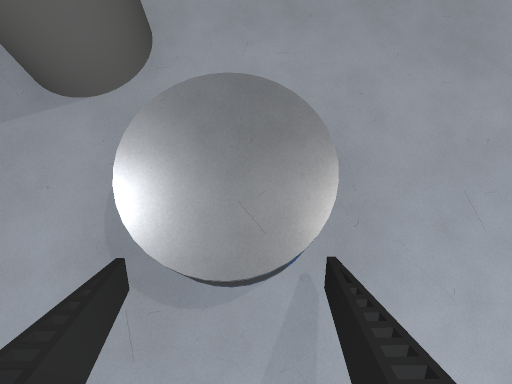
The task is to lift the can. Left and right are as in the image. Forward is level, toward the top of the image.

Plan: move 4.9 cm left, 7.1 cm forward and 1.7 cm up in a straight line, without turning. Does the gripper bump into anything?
Yes
